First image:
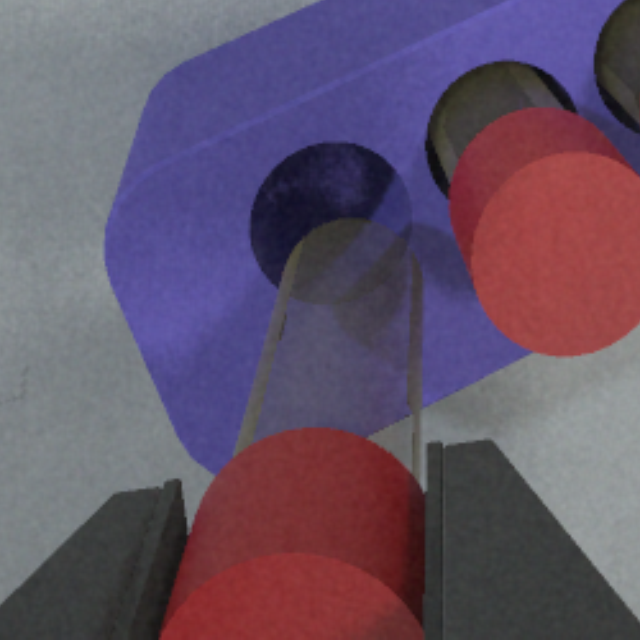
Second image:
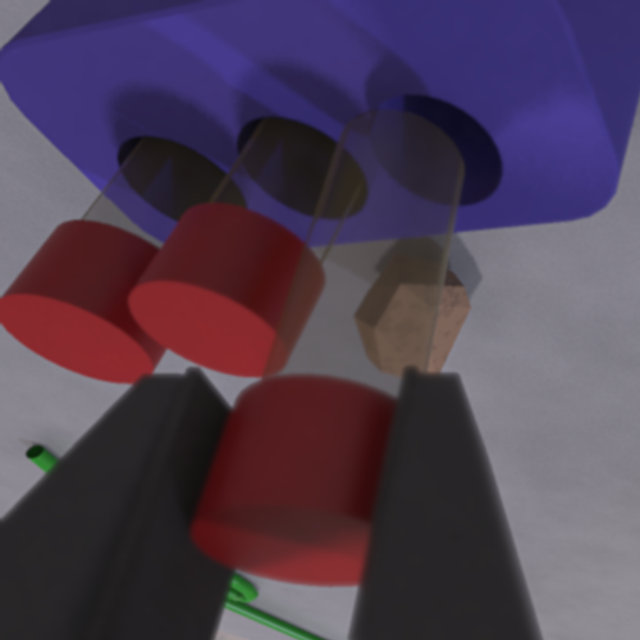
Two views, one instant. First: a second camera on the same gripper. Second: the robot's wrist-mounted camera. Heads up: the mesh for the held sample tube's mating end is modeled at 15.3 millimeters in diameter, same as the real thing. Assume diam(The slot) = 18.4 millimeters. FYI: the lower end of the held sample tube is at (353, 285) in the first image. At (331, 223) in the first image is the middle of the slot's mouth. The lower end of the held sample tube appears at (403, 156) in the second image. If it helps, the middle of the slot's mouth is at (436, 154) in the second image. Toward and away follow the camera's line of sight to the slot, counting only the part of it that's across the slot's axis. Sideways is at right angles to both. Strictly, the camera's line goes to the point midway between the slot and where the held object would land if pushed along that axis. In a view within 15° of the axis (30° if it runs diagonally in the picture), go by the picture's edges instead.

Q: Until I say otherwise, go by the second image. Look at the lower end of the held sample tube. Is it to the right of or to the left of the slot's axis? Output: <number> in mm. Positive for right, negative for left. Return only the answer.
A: -3
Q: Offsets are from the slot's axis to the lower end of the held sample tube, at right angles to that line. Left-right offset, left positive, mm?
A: 3 mm
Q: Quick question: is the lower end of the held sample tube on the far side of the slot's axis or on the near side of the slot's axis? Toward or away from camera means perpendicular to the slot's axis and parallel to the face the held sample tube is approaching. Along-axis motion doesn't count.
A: near side
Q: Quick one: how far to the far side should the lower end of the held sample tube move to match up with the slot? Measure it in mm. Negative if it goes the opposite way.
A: 3
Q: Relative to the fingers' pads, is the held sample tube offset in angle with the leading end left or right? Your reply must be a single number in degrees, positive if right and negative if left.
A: 0
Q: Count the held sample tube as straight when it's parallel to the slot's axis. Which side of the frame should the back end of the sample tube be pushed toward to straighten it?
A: Left
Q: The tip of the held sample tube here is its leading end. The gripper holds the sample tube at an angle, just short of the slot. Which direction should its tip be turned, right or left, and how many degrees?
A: Right, 7 degrees
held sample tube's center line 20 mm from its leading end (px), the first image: (338, 389)
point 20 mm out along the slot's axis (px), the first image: (343, 308)
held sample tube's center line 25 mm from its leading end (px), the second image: (366, 305)
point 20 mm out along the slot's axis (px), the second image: (389, 259)
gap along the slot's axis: 6 mm
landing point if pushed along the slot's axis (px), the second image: (418, 125)
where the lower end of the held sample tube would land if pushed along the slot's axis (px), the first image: (349, 259)
